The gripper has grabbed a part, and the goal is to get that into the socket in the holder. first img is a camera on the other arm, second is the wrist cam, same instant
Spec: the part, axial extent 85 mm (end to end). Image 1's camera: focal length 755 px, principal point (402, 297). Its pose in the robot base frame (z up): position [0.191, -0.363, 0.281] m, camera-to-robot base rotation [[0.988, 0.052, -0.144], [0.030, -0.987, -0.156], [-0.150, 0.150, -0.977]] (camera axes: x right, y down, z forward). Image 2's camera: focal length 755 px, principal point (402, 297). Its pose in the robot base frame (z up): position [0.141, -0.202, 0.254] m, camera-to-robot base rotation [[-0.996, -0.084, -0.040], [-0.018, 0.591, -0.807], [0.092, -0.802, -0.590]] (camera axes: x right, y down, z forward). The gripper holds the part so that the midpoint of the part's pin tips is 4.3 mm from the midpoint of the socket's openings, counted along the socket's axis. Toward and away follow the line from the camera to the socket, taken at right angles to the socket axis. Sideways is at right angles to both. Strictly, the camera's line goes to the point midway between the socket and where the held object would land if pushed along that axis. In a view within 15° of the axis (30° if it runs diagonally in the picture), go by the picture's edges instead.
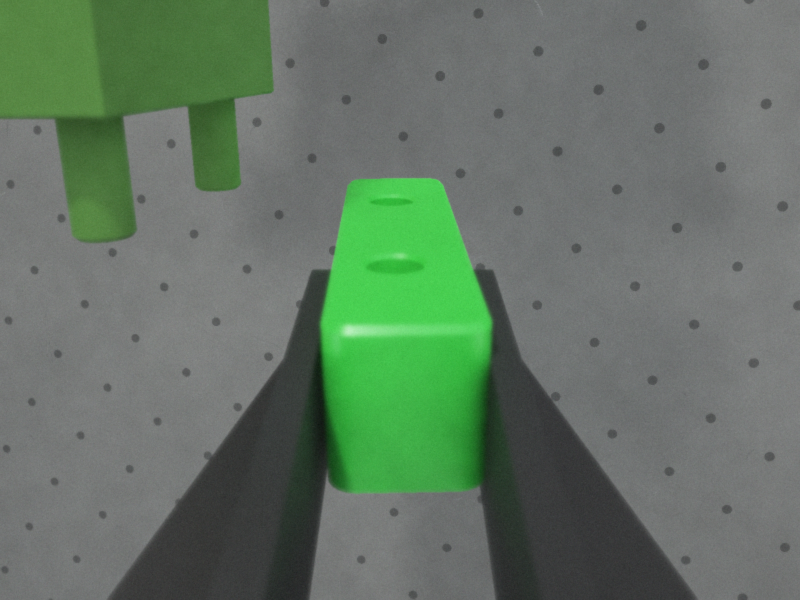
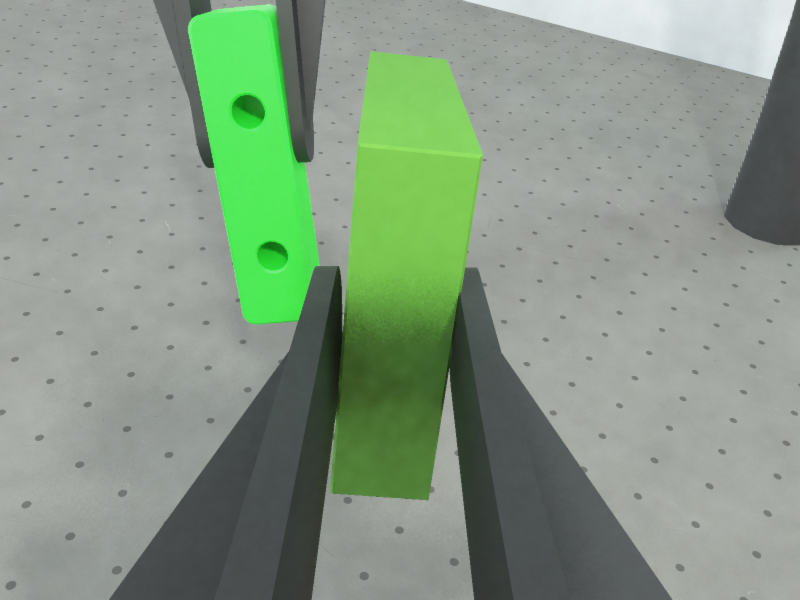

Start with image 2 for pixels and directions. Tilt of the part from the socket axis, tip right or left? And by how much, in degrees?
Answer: left, 2°

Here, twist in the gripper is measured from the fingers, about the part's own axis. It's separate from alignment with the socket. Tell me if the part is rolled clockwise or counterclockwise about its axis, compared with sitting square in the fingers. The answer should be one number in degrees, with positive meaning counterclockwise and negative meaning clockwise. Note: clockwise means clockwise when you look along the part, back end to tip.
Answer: -5

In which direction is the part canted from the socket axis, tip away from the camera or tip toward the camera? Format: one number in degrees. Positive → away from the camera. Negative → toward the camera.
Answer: -2

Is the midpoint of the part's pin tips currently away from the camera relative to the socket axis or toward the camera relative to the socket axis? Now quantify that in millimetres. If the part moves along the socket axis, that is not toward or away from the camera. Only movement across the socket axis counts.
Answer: toward, 18 mm

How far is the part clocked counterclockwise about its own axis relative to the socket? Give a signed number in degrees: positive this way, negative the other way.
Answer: -11

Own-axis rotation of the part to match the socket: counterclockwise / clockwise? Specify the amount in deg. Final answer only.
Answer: counterclockwise, 11°

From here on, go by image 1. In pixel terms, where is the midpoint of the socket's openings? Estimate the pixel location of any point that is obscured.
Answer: (393, 227)

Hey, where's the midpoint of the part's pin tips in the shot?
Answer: (170, 208)

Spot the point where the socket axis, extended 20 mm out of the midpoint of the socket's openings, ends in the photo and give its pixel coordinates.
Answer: (392, 99)

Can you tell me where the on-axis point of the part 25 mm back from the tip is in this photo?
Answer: (152, 36)

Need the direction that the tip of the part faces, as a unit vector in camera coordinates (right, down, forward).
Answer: [0.01, 0.95, 0.31]

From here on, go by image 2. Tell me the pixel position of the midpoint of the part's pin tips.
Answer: (394, 165)

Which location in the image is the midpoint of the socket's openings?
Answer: (260, 187)

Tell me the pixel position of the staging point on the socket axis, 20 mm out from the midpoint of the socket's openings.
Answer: (245, 212)

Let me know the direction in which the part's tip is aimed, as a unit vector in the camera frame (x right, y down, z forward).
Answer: [-0.01, -0.46, 0.89]

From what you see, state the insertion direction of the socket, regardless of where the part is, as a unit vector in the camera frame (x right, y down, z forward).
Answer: [0.00, -0.41, 0.91]

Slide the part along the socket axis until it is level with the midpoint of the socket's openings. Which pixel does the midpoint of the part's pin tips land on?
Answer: (394, 161)

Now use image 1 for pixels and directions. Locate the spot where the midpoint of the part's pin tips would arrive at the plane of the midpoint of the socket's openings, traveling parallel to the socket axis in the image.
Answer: (173, 235)

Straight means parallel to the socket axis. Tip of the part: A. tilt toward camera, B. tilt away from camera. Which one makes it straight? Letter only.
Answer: B

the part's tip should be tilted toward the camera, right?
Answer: no
